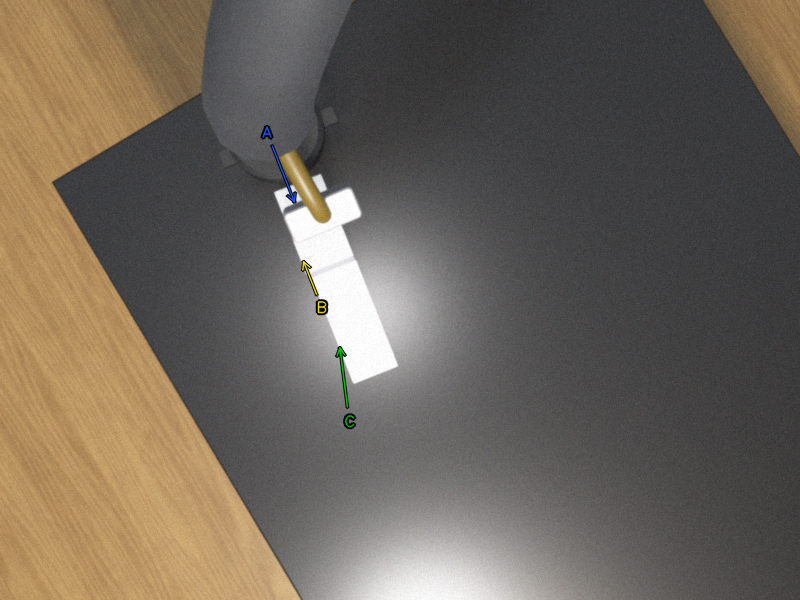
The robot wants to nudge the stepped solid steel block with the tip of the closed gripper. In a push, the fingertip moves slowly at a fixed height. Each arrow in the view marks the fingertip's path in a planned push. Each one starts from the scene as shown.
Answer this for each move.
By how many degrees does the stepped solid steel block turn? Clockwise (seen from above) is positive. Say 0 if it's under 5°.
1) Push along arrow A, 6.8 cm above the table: 0
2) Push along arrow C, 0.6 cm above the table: 0
